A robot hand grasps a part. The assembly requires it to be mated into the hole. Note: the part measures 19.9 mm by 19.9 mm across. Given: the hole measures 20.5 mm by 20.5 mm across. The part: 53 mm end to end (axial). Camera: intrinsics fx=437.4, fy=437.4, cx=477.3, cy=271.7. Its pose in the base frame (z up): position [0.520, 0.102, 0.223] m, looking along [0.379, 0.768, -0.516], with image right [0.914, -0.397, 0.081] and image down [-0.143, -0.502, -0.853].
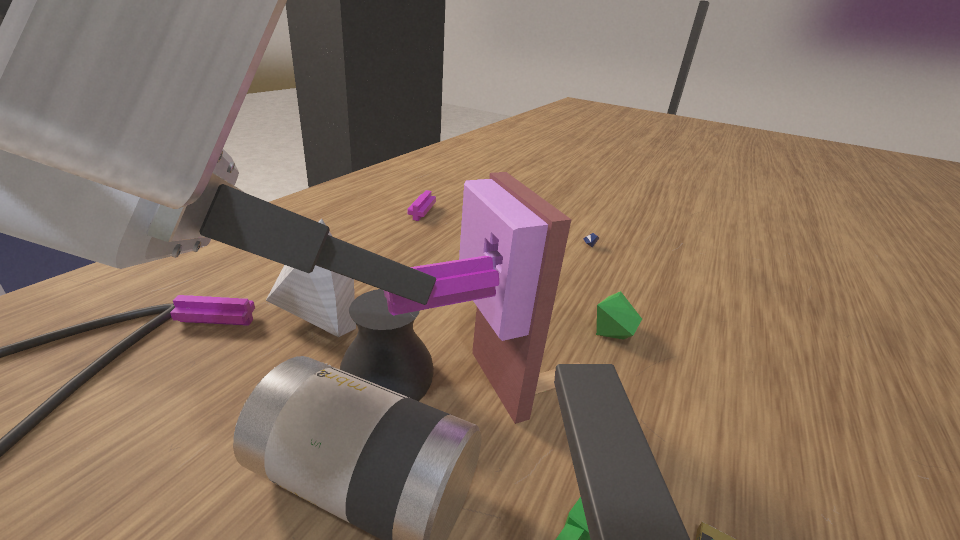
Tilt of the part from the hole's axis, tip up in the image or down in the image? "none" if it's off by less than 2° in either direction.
none
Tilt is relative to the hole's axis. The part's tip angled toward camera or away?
toward
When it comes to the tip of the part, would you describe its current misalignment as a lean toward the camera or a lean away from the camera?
Toward
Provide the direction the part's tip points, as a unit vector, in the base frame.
[1.00, -0.04, 0.04]
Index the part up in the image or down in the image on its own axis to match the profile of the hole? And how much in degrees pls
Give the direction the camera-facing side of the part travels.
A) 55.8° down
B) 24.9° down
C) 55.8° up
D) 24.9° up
B
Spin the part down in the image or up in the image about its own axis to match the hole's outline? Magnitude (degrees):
24.9° down
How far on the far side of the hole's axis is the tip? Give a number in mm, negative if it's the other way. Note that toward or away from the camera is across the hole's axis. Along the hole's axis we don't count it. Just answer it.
-6.9
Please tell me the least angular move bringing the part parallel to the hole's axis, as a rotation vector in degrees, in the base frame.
[0, 2, 2]
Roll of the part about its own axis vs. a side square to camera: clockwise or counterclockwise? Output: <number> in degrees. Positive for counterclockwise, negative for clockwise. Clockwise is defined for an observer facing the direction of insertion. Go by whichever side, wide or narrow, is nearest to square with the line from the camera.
-10.0
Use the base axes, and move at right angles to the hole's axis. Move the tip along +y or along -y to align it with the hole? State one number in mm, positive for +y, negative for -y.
11.5
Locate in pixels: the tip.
(492, 275)
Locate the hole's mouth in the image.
(492, 254)
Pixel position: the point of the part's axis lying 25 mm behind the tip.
(444, 283)
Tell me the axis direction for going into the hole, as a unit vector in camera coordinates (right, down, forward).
[0.91, -0.14, 0.38]
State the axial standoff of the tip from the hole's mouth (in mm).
5.1
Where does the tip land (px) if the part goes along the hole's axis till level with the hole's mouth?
(501, 273)
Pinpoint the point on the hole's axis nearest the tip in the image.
(483, 256)
